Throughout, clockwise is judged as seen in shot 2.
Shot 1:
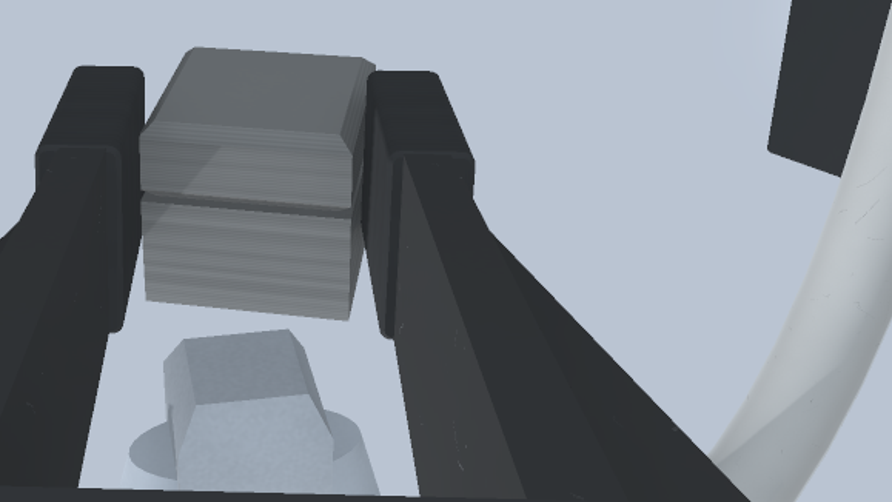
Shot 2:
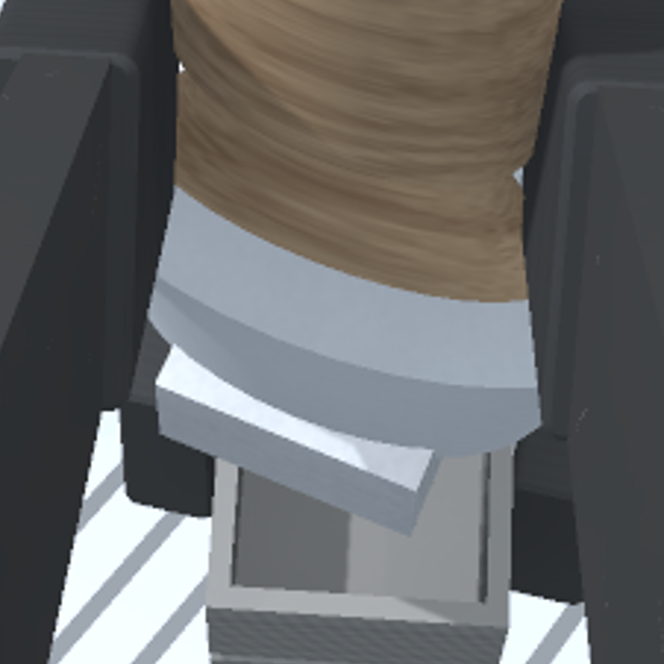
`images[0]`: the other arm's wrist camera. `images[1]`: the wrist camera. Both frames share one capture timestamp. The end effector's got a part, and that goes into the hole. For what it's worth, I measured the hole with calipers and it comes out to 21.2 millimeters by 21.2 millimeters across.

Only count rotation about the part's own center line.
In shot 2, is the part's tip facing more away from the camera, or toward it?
Away
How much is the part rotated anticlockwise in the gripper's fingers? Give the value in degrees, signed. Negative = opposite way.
-19
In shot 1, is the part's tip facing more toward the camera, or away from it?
Toward
